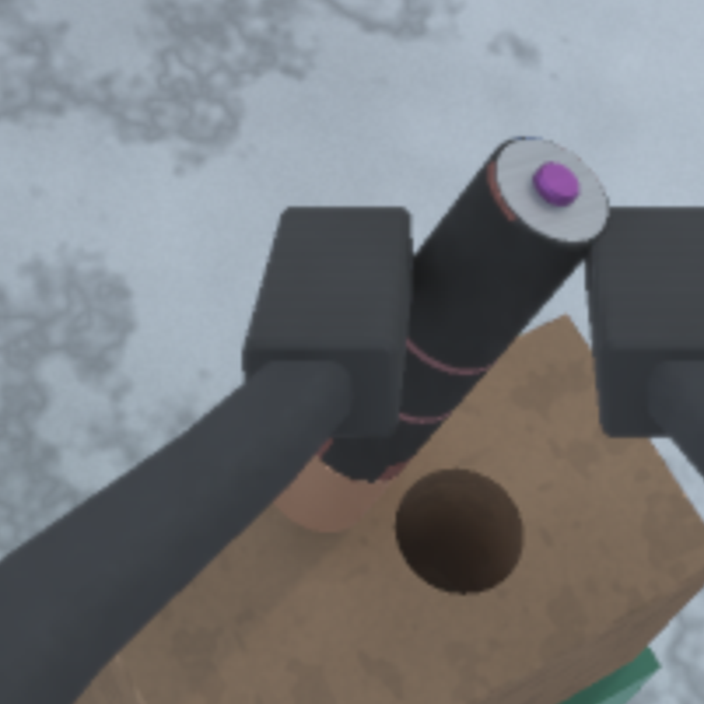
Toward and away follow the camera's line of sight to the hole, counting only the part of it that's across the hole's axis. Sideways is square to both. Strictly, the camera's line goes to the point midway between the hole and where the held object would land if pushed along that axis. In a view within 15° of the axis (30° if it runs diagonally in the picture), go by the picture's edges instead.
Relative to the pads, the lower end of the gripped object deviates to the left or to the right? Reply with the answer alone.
Left

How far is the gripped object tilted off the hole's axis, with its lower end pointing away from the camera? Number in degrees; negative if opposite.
-16

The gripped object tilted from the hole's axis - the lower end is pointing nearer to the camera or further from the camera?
Nearer

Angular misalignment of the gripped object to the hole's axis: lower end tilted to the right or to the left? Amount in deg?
Left, 9°

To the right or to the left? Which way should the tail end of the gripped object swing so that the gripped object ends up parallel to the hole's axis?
Left

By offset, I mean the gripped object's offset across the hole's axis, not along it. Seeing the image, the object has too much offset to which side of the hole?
The left

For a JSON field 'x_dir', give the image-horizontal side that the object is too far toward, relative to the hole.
left
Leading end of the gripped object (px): x=314, y=481
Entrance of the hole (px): x=459, y=530
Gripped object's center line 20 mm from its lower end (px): x=412, y=360
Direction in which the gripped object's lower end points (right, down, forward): [-0.45, 0.60, 0.67]
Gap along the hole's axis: 2 mm
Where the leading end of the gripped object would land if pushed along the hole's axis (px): x=311, y=488
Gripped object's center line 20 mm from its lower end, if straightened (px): x=353, y=390
